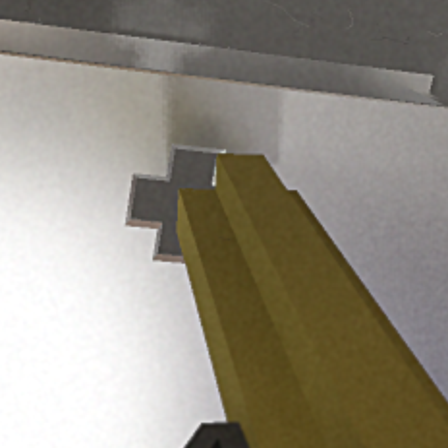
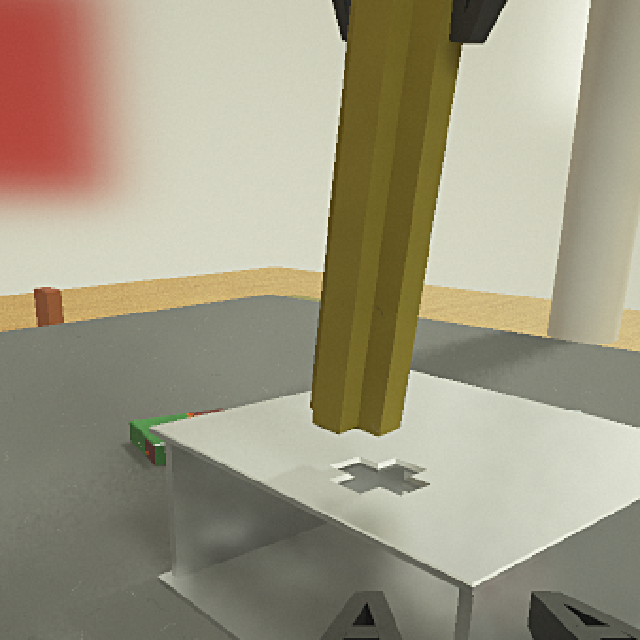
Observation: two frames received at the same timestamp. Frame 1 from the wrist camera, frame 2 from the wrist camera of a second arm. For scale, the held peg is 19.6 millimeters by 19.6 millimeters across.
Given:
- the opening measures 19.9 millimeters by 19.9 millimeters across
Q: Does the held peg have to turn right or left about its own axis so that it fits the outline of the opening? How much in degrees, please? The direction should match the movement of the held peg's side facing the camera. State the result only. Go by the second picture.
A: Left, 7°

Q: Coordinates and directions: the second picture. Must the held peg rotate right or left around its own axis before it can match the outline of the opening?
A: Left
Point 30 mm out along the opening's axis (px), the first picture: x=227, y=264
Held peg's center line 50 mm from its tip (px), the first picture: x=293, y=331
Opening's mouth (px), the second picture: x=378, y=474
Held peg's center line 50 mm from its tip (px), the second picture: x=385, y=180
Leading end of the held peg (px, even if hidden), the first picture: x=235, y=209
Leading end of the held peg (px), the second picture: x=353, y=420

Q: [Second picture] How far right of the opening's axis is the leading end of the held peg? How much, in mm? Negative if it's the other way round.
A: -6.2

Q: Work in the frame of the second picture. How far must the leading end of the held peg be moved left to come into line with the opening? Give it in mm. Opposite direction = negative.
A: -6.2

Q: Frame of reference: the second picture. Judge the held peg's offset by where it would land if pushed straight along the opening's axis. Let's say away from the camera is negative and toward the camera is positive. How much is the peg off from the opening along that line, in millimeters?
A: -0.8 mm
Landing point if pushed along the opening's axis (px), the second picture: x=351, y=471
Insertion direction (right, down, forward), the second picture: [-0.01, 0.94, 0.35]
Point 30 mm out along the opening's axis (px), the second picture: x=386, y=342
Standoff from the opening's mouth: 12.2 mm
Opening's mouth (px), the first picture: x=188, y=205

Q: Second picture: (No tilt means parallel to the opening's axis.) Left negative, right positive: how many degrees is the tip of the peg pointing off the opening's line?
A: -4°

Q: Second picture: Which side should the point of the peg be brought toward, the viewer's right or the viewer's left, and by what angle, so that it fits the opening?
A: The viewer's right, 4°

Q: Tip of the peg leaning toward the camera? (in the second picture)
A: No

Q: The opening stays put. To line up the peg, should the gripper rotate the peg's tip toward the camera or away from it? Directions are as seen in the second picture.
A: Rotate the tip 4° toward the camera.
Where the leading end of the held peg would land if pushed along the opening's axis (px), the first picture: x=219, y=189
